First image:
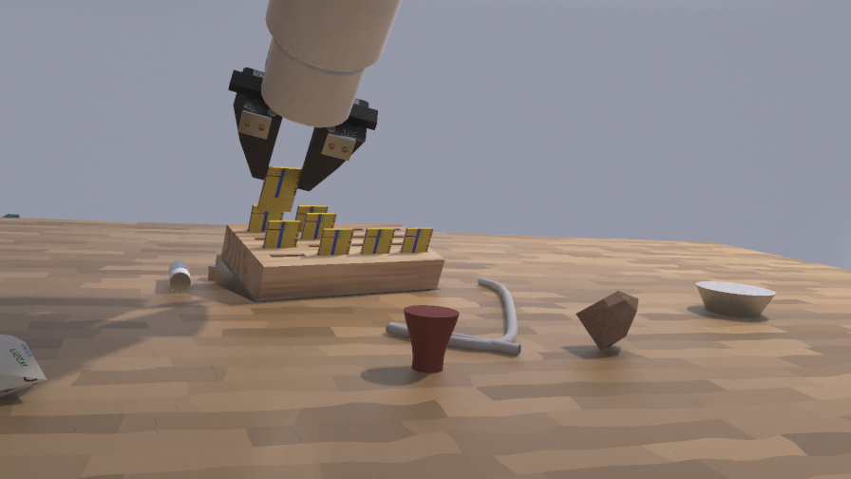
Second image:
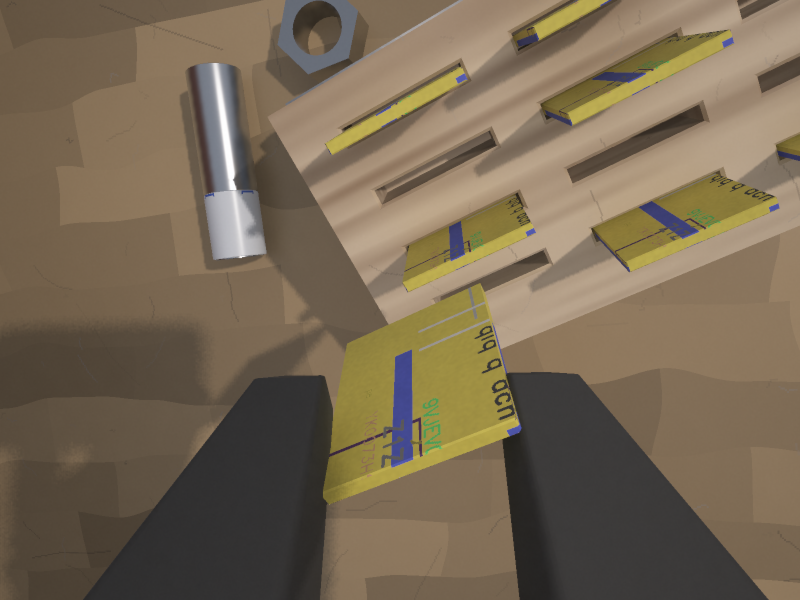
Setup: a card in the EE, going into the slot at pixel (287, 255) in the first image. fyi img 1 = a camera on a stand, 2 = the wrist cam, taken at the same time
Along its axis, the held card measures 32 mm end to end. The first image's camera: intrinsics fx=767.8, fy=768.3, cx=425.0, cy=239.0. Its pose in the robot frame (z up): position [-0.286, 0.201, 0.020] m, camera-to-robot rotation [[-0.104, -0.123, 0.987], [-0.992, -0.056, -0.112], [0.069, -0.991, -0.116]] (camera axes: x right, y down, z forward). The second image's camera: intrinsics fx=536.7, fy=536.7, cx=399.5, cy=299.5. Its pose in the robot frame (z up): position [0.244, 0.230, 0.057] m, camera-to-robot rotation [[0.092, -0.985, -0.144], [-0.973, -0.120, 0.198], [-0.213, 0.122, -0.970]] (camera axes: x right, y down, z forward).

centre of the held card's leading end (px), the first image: (273, 210)
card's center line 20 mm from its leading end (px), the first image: (281, 184)
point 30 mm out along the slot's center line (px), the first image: (296, 214)
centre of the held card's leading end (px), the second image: (414, 318)
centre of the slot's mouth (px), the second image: (490, 282)
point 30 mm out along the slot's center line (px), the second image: (505, 351)
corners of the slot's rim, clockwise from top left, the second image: (433, 300), (543, 250), (549, 264), (440, 312)
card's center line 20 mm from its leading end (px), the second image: (415, 395)
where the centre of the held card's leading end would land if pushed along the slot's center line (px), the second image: (420, 262)
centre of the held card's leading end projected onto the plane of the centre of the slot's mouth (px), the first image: (266, 248)
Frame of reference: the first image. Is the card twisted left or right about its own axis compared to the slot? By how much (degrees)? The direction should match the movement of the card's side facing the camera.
0°
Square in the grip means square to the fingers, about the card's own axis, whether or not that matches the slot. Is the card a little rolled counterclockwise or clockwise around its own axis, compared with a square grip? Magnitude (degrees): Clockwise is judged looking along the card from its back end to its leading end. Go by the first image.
counterclockwise, 26°
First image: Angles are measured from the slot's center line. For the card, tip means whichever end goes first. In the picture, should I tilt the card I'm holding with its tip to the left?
No
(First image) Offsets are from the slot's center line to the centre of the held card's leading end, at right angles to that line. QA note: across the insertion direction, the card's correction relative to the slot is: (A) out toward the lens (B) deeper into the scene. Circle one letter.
A
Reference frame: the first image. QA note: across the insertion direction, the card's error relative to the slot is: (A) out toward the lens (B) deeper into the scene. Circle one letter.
B
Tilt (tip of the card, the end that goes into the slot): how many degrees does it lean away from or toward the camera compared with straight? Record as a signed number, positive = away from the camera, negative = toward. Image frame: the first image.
5°
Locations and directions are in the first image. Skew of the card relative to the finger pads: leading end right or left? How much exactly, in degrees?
0°
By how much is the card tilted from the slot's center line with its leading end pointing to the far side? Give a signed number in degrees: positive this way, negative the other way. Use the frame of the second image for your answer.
-5
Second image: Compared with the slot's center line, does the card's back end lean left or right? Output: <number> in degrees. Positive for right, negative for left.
3
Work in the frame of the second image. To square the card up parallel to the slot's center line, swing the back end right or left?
left
